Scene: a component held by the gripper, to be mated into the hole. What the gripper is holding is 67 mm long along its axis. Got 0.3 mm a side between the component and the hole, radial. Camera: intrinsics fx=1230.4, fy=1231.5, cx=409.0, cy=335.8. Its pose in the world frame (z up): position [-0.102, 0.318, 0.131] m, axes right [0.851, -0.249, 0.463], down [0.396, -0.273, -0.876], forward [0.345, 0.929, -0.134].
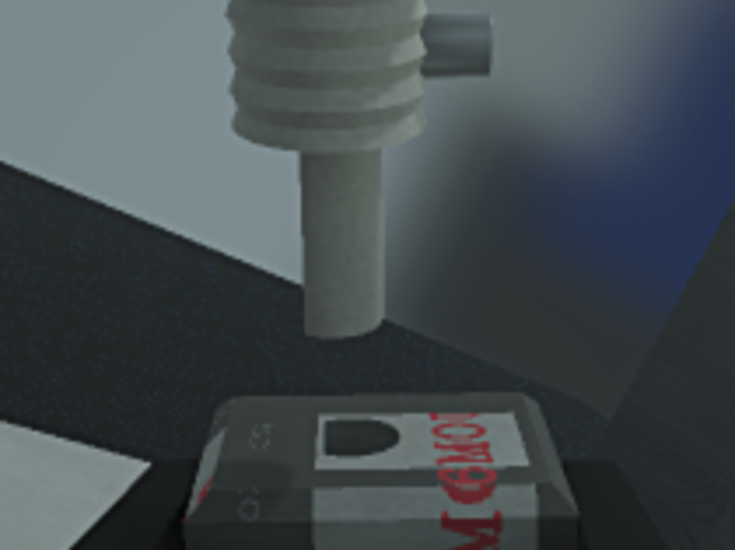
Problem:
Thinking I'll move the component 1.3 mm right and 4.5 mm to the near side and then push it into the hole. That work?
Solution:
Not yet. That move goes the wrong way. Swing the component's rear end 2 deg to the far side, pivoting on its tip. Move the component 1.3 mm right and 4.5 mm to the far side. Then push it straight in.

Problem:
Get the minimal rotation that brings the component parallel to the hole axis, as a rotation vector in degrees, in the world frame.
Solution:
[-2, 1, -1]

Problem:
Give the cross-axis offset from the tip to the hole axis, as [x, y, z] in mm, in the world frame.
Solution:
[1.8, 4.2, 1.2]

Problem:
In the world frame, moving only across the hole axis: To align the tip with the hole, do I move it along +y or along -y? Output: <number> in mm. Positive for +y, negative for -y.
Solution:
4.2

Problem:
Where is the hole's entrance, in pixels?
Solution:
(351, 436)

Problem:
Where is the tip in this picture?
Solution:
(333, 320)

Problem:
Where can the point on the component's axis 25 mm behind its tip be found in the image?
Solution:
(326, 15)

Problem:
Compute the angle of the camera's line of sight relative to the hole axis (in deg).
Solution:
67 deg

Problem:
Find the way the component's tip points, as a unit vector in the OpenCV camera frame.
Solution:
[0.00, 0.93, 0.36]

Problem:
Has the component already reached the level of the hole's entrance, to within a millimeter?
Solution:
no

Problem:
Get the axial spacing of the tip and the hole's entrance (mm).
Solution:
12.6 mm

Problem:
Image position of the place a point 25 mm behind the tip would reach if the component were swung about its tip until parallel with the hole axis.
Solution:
(327, 14)

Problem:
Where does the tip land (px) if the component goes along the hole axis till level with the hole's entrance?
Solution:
(336, 457)

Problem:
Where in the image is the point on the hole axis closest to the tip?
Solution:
(349, 304)
